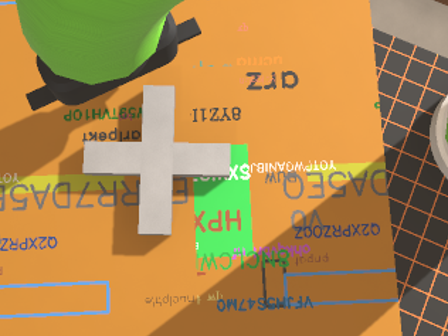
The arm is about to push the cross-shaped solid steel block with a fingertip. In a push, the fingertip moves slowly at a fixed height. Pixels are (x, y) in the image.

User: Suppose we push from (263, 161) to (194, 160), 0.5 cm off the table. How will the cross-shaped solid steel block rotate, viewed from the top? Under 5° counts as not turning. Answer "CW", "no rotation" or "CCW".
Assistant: no rotation
